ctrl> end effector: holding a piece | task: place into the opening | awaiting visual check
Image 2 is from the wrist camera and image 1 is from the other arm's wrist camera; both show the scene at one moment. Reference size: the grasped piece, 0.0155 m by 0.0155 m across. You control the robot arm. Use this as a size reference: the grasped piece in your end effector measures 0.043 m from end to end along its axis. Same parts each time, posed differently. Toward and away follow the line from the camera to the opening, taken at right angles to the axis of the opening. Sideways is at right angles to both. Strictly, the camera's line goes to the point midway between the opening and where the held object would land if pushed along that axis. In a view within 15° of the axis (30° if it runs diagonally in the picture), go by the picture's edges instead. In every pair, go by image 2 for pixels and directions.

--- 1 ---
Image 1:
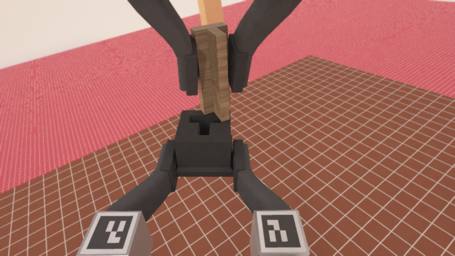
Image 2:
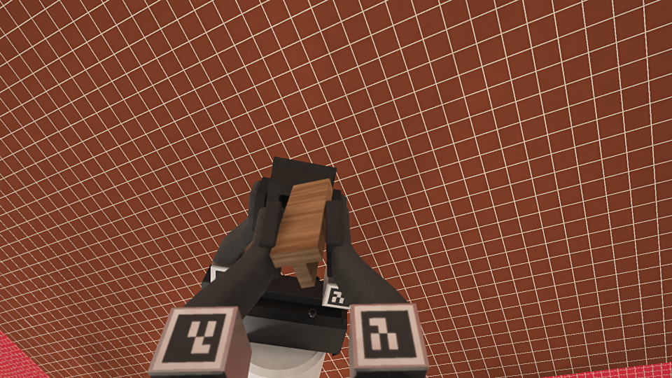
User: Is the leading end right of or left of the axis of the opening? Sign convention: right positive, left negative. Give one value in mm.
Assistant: 7.5
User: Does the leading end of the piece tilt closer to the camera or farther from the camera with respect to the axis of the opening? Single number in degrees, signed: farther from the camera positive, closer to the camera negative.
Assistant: -2
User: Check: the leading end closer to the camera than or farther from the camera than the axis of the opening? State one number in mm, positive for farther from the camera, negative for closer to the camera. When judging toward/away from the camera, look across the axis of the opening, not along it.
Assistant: -10.0
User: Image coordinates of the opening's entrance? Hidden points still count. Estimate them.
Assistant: (295, 213)
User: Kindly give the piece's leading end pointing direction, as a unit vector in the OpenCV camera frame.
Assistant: [0.07, -0.50, 0.86]

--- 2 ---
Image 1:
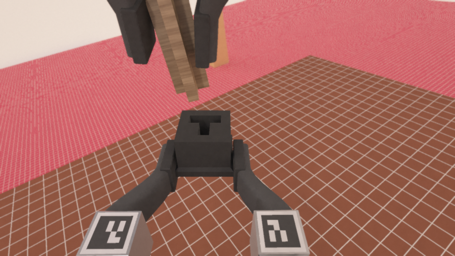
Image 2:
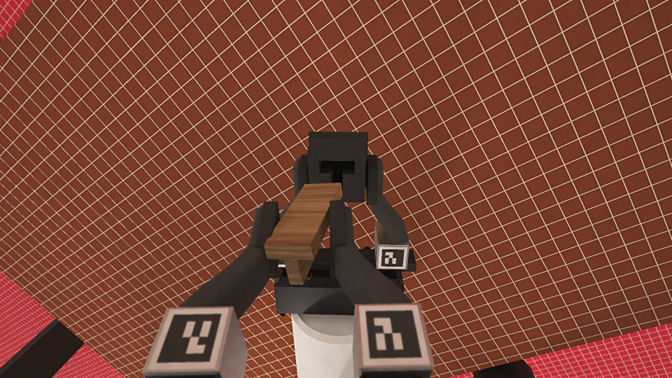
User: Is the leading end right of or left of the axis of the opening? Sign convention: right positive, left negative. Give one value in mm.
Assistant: -3.7
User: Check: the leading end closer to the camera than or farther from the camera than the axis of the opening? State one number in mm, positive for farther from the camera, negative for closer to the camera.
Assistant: 2.0
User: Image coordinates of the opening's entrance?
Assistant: (336, 177)
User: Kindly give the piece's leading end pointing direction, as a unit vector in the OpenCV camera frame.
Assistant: [0.22, -0.45, 0.87]

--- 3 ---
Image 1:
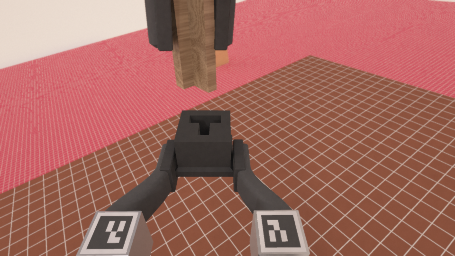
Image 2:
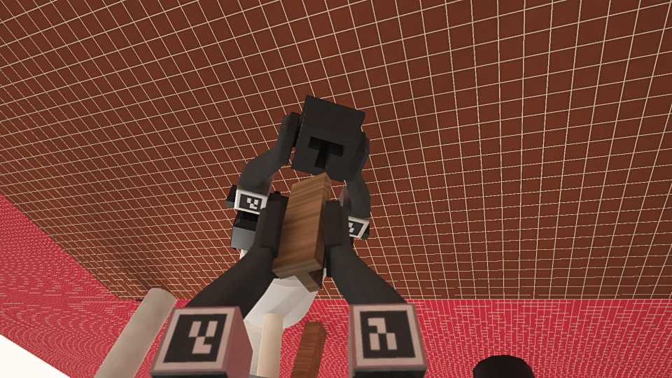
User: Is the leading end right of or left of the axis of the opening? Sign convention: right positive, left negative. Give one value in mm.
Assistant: -0.4
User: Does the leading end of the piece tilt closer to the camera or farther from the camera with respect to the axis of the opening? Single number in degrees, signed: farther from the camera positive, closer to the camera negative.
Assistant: 4
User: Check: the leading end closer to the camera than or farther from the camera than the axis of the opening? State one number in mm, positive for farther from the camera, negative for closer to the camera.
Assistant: 1.6
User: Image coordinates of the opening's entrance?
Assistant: (324, 155)
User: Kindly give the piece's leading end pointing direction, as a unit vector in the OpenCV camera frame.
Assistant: [0.06, -0.63, 0.77]

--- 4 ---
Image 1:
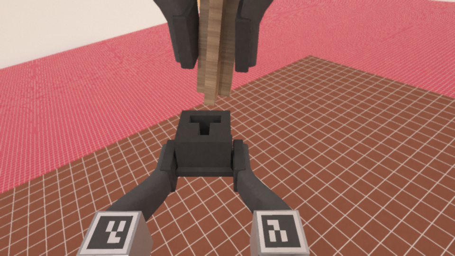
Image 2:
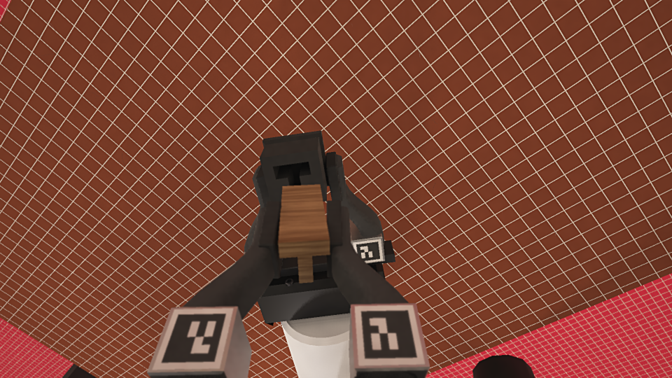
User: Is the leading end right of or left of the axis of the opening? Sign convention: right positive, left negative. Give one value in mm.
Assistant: 5.1
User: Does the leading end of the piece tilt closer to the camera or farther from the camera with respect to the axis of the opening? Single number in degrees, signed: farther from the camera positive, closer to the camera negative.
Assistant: 5
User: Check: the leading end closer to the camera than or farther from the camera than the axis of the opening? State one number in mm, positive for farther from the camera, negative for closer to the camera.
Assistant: 0.7
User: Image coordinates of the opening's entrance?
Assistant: (294, 180)
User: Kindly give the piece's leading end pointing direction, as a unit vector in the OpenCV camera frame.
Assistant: [-0.11, -0.40, 0.91]

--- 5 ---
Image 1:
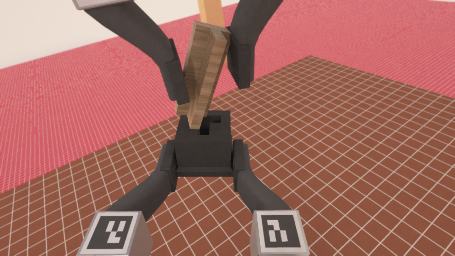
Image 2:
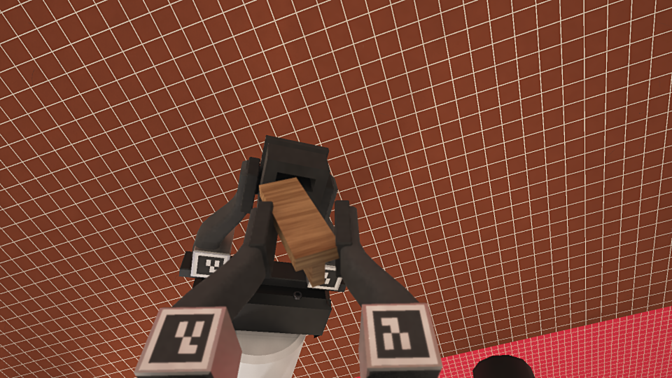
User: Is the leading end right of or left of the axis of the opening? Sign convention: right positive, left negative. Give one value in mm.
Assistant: -5.8
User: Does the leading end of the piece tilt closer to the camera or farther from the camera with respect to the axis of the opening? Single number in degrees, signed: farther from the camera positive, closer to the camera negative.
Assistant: -5
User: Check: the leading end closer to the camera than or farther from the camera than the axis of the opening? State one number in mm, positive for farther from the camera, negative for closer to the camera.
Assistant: -0.7
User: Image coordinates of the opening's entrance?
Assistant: (292, 192)
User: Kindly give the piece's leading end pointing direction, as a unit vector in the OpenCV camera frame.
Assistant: [-0.42, -0.53, 0.74]

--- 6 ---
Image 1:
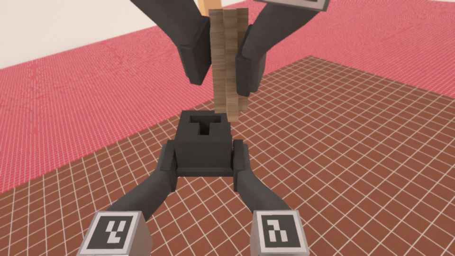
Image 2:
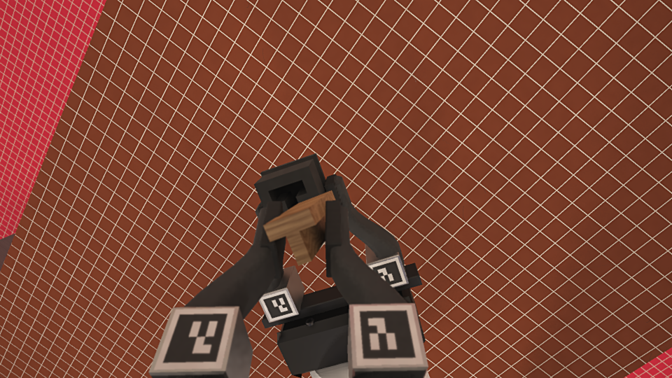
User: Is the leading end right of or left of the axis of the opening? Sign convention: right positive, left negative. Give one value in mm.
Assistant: 14.2
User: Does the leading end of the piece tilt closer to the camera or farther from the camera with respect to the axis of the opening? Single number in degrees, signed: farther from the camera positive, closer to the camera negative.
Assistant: 6
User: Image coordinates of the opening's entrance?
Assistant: (291, 202)
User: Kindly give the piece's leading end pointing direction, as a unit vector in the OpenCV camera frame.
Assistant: [0.15, -0.12, 0.98]
